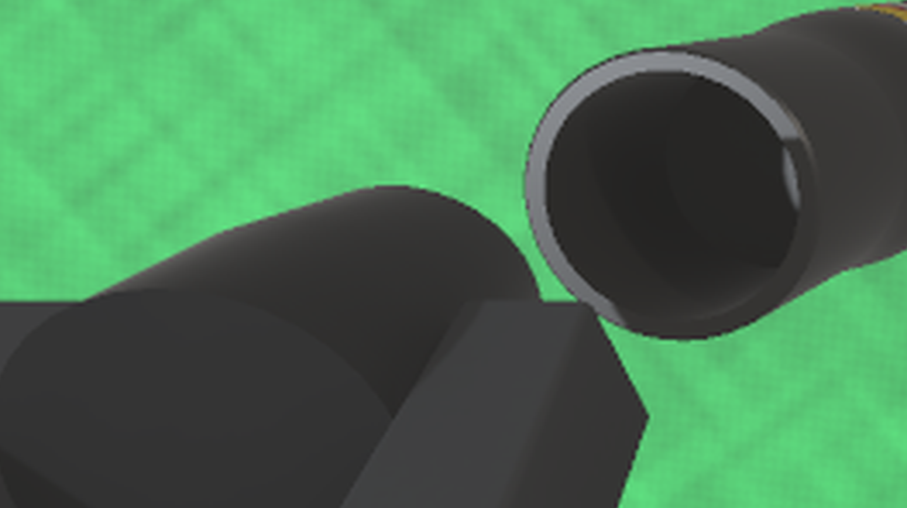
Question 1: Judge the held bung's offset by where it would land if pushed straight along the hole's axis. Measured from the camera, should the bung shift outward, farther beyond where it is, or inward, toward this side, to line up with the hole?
Inward
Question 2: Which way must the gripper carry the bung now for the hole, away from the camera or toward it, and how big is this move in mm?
Toward the camera, 7.3 mm.
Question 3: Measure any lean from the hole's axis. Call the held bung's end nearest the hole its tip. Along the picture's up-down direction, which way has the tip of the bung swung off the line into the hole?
Upward
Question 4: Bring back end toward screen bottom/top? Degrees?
Toward screen top, 13°
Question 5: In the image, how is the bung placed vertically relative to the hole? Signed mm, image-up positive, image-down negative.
-1.0 mm
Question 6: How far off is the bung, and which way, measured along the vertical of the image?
1.0 mm toward the bottom
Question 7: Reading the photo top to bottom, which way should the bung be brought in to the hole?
Toward the top
